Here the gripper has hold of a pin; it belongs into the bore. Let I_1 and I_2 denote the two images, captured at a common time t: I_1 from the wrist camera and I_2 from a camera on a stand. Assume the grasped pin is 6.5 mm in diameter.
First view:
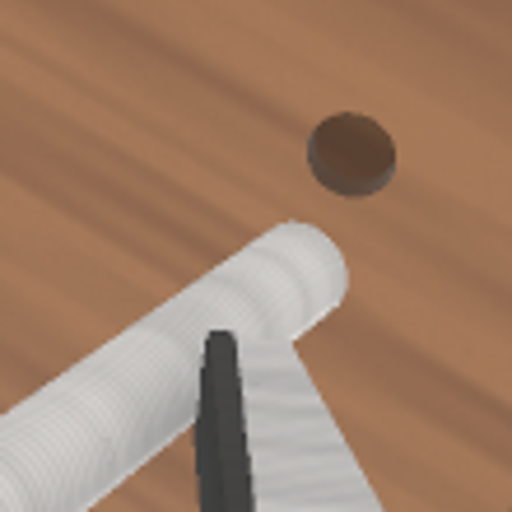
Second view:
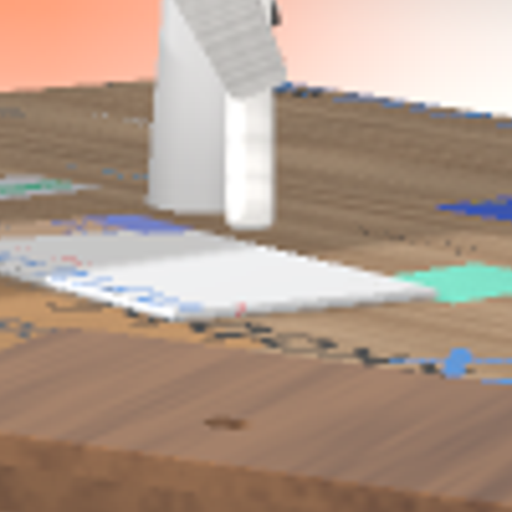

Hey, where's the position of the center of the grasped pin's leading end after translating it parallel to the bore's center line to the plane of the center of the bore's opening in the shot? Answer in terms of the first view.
(352, 139)

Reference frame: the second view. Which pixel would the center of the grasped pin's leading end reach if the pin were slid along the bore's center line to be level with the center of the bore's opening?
(237, 424)

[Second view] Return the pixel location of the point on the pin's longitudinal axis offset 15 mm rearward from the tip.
(249, 124)

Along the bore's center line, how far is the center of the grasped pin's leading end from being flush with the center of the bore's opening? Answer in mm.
28.7 mm

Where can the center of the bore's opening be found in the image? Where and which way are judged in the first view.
(351, 155)

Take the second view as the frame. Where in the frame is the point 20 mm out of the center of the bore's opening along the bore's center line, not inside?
(236, 287)

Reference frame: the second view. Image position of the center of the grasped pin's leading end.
(249, 227)

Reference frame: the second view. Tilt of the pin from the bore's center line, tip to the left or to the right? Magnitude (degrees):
right, 3°

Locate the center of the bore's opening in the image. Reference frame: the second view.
(228, 423)

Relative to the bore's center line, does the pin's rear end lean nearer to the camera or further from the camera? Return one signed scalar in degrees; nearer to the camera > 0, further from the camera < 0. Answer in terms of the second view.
-18

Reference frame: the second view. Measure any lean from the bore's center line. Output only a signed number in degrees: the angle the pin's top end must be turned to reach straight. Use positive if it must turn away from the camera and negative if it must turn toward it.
-18

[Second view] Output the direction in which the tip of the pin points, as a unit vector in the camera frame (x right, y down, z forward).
[-0.01, 0.99, -0.14]

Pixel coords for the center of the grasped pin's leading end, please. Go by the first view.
(307, 264)
